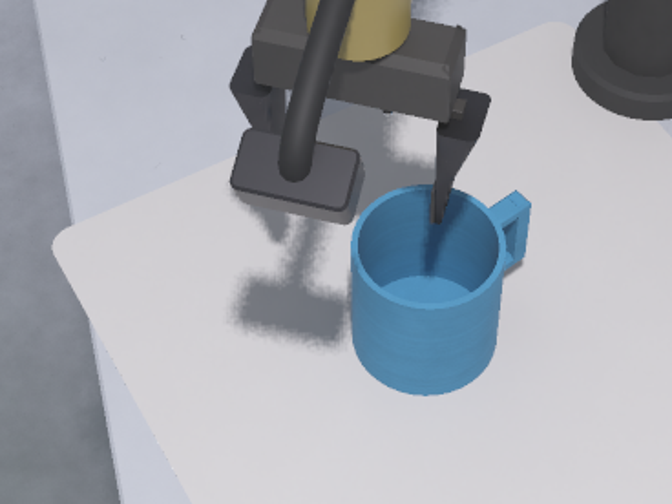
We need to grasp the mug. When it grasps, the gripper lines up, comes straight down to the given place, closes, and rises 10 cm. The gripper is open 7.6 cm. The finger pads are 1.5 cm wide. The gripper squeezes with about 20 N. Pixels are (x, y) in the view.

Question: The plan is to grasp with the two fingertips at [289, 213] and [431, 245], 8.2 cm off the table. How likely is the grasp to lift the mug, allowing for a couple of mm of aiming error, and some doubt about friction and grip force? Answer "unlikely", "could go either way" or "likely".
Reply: could go either way
